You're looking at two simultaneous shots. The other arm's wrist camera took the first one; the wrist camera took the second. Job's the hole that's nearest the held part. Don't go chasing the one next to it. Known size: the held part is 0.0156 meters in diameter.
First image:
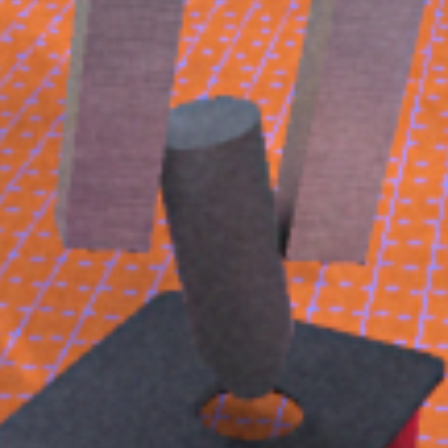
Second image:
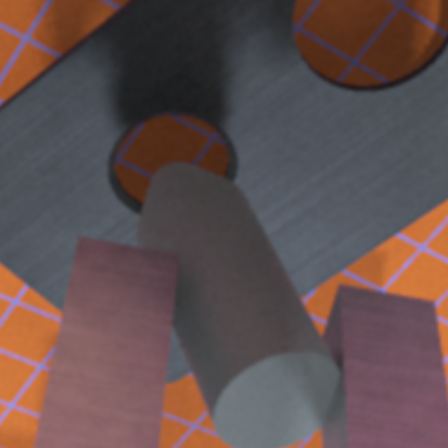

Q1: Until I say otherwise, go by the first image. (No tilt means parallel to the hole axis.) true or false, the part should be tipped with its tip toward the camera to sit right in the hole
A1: true
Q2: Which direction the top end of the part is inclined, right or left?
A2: It is inclined to the left.
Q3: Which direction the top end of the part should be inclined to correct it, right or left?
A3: It should be inclined to the right.
